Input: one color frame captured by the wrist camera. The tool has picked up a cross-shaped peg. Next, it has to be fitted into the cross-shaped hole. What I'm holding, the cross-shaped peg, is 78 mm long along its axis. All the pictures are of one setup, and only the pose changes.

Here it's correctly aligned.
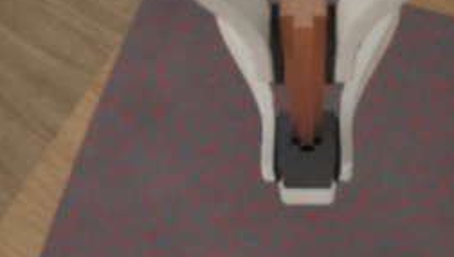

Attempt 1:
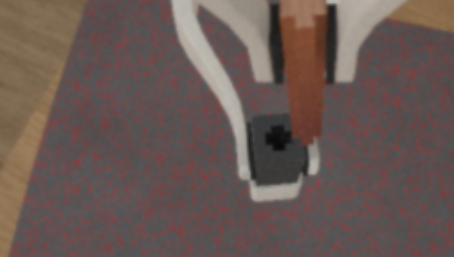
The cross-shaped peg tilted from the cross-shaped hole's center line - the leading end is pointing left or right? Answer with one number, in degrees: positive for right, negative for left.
+5
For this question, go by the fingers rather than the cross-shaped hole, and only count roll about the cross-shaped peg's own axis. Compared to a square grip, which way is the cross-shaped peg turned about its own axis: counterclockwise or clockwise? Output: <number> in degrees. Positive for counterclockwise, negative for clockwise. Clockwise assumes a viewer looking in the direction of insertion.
+4
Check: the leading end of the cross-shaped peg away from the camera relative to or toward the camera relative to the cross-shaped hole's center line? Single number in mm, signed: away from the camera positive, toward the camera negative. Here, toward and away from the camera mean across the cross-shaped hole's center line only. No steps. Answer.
-5.1
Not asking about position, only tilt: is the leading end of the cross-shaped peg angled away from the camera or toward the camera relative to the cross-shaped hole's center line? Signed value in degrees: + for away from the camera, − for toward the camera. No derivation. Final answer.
+2
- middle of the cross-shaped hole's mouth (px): (278,137)
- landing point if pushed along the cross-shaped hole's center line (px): (299,156)

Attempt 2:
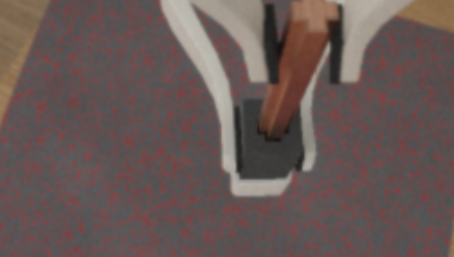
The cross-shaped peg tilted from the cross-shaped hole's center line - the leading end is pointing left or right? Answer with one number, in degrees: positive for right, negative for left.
0
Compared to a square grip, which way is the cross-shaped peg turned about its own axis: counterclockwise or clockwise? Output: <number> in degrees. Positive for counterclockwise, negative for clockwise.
+5
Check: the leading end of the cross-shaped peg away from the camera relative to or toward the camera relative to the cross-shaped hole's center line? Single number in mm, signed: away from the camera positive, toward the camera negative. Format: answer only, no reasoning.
0.0
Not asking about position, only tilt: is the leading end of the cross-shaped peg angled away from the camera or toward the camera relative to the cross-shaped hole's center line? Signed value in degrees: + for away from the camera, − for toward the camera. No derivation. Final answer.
+2
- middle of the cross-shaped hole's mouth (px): (273,125)
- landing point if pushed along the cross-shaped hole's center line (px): (273,125)

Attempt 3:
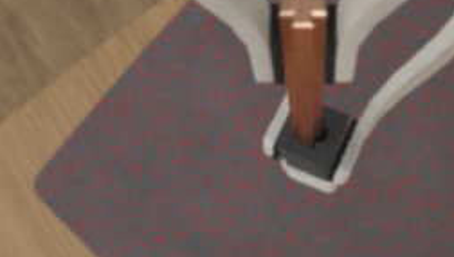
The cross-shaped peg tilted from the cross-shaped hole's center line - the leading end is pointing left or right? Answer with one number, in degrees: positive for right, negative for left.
-3
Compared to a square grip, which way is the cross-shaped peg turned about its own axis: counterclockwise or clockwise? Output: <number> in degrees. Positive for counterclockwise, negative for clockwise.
0
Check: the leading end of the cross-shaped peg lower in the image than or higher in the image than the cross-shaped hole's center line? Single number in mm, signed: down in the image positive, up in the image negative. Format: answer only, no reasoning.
+0.7
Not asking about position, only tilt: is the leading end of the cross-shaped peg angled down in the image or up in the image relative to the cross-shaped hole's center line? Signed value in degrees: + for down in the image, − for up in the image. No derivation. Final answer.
+5
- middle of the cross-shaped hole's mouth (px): (311,130)
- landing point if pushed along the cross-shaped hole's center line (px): (306,132)

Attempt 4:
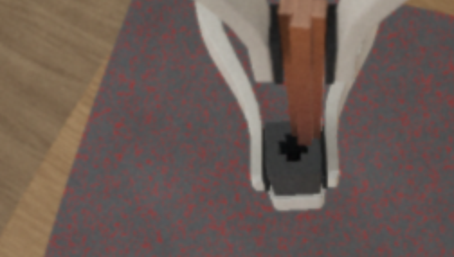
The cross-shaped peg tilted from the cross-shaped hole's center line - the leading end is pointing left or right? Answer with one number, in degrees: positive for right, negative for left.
0
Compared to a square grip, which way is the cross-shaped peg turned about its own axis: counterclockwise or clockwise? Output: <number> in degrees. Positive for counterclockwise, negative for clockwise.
-7
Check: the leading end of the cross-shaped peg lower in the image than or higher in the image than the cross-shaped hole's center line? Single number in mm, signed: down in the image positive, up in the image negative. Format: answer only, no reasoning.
-1.4
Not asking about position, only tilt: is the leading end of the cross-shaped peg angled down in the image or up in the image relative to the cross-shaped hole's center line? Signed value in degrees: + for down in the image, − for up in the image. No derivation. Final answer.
0
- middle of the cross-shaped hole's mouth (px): (293,147)
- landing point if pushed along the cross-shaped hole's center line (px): (307,142)

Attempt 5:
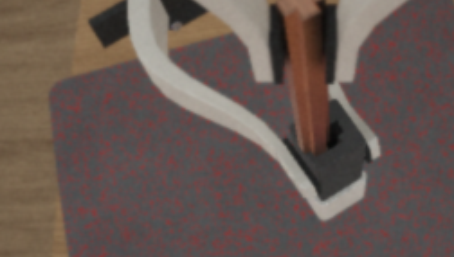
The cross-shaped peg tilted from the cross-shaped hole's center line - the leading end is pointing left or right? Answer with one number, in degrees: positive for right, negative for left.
-1
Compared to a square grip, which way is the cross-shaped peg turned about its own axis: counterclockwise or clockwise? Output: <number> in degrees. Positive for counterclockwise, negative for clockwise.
+29
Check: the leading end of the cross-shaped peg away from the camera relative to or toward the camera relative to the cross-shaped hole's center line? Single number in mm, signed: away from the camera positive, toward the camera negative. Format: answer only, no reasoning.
-3.0
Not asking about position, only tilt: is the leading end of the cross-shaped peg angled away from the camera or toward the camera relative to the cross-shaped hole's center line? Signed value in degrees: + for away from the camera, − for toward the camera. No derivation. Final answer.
0
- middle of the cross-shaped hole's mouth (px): (327,133)
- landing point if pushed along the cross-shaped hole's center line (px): (314,144)

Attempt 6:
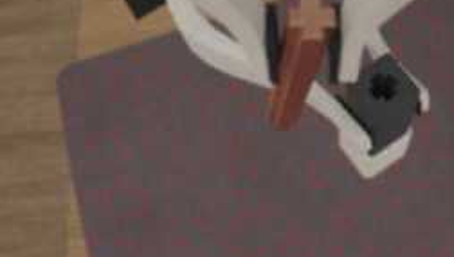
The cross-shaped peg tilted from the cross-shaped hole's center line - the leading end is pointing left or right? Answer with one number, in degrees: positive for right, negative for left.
-8
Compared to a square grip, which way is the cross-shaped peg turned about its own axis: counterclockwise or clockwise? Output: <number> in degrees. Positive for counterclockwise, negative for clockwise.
+2
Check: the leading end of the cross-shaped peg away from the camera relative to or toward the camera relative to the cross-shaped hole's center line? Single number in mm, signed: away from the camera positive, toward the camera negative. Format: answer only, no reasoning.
-11.1
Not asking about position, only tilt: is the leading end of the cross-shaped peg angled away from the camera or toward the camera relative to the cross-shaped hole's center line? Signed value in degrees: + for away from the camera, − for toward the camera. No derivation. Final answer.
+7
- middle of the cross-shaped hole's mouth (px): (383,85)
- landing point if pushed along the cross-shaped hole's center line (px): (282,120)

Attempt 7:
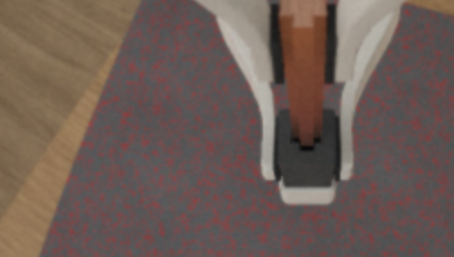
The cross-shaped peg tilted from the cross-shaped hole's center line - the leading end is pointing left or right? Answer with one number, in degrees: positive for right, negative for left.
0
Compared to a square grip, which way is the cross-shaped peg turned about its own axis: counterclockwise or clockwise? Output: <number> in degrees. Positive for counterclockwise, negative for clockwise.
0
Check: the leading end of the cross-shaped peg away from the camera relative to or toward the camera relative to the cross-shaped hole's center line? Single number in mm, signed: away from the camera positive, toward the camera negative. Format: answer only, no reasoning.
-0.1
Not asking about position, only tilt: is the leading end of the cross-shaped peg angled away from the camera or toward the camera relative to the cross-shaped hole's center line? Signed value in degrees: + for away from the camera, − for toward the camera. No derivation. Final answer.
0
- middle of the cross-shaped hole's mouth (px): (307,135)
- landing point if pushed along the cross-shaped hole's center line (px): (307,136)
